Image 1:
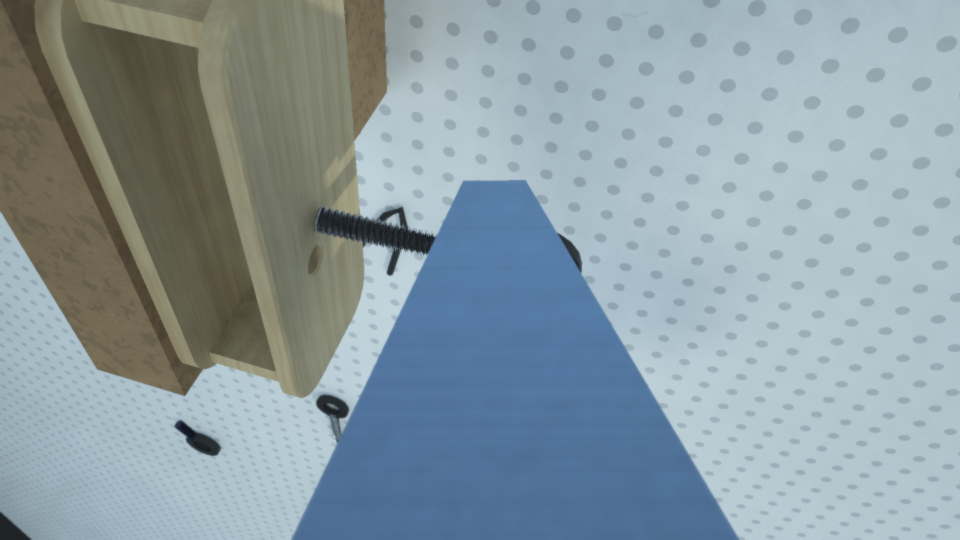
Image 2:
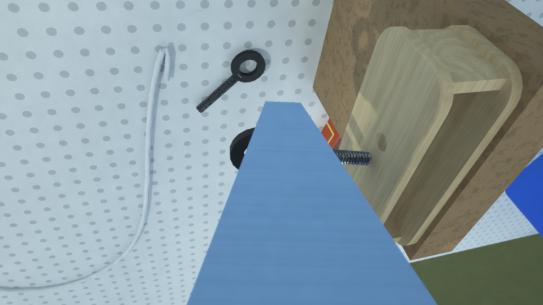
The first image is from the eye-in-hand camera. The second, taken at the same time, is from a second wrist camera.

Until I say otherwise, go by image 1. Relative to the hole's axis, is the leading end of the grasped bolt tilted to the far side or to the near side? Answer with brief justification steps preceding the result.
Leading end at [317, 219]
10 mm back along its center line: [388, 235]
If it were straight, that would be at [385, 236]
The difference has a component of 3.5 px to the far side
At about 1.97 px/mm, that's 3.5 / 1.97 = 1.8 mm
Its rear end leans asin(1.8 / 10) = 10° that way, so its leading end points to the near side
So: Near side

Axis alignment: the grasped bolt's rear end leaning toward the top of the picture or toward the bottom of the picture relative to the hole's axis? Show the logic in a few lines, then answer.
Leading end at [317, 219]
10 mm back along its center line: [388, 235]
If it were straight, that would be at [385, 236]
The difference has a component of 2.6 px toward the top of the picture
At about 7.23 px/mm, that's 2.6 / 7.23 = 0.4 mm
Its rear end leans asin(0.4 / 10) = 2° that way, so its leading end points toward the bottom of the picture
So: Up

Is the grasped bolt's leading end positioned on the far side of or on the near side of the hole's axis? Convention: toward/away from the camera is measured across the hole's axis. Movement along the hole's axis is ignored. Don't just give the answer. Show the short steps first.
Image 1: leading end at [317, 219], hole at [315, 260]
Image 2: leading end at [368, 158], hole at [380, 142]
Let g be the gap along the axis, d the offset away from image 1's camera, and s the offset downward in image 1
s ≈ -5.7 mm
In image 1 it looks -1.3 mm out along the axis: 0.94 g + 0.35 d + 0.01 s = -1.3
In image 2 it looks 3.9 mm across the axis (down is positive): -0.99 d + 0.14 s = 3.9
Solving: g = 0.4 mm, d = -4.7 mm
So: Near side
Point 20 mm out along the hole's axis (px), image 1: [446, 295]
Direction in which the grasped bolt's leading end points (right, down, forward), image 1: [-0.97, -0.22, -0.05]
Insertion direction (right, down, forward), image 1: [-0.96, -0.25, 0.13]
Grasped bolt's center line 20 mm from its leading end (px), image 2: [298, 153]
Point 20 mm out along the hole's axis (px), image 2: [307, 151]
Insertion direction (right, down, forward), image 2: [0.95, -0.11, 0.28]
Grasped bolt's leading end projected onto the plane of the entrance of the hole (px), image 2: [369, 158]
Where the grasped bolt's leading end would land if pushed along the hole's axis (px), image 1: [314, 218]

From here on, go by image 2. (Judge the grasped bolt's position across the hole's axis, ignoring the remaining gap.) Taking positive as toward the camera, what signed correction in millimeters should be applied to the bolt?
+6.4 mm

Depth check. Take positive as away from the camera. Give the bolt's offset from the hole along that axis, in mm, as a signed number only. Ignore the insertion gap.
+6.4
